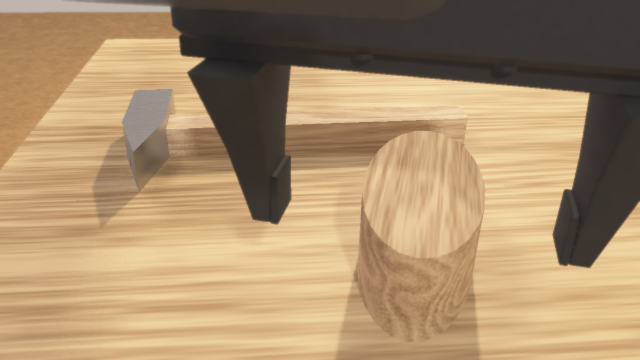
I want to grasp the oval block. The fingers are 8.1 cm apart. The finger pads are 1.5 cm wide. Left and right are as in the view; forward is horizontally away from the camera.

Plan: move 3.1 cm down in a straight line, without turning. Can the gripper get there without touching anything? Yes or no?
Yes
